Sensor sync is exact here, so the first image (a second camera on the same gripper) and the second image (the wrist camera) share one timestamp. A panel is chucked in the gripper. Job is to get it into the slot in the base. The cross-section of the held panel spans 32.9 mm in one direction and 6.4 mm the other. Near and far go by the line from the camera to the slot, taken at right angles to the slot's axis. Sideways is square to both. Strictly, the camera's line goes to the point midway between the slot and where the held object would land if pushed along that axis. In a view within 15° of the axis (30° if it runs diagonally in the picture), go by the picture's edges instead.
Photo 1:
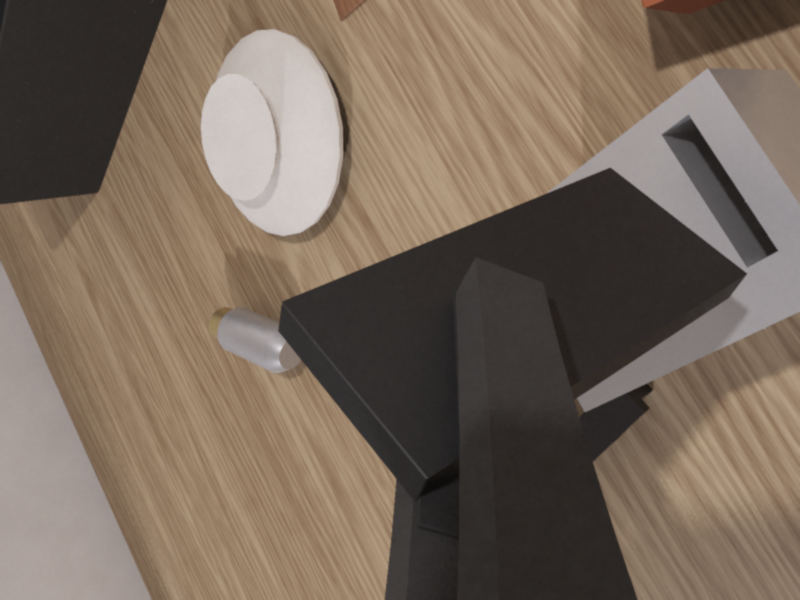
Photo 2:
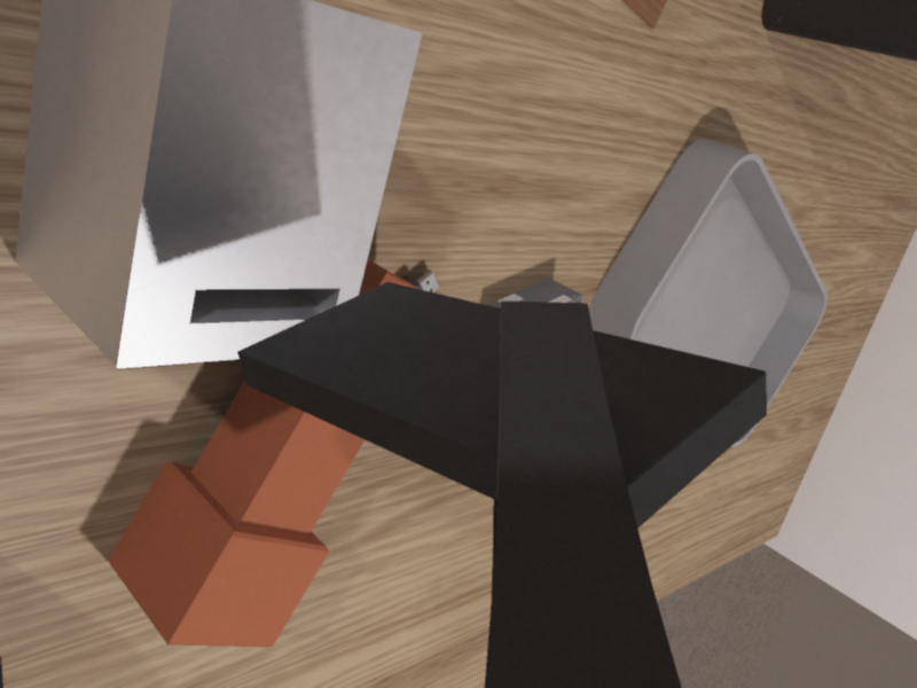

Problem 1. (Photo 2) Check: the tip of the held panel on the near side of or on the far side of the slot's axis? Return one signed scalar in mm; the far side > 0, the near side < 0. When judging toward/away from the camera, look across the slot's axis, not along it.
-5.0

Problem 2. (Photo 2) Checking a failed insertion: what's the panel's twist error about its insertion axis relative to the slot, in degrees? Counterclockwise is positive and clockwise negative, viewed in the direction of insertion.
21°

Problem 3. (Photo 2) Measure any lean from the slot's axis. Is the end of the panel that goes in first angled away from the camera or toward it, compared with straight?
away

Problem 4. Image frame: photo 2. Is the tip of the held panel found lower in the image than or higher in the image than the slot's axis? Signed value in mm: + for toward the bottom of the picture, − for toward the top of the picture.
-1.7

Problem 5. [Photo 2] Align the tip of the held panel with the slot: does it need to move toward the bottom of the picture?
yes

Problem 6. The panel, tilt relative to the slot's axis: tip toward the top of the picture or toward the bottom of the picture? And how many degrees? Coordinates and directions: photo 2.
10 deg down

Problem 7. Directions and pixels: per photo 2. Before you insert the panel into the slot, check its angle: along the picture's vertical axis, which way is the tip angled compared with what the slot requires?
Down
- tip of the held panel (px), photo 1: (668, 230)
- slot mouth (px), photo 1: (717, 190)
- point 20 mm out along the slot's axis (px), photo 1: (678, 202)
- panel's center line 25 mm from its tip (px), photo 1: (585, 273)
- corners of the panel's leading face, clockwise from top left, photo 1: (611, 167), (748, 273), (729, 297), (598, 192)
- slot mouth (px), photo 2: (269, 305)
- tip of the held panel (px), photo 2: (320, 330)
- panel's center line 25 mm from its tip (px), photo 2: (410, 360)
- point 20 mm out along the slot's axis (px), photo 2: (327, 347)
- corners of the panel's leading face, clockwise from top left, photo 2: (236, 351), (387, 281), (393, 312), (246, 385)
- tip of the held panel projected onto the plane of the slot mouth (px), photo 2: (258, 286)
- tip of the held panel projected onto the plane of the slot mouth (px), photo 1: (709, 215)
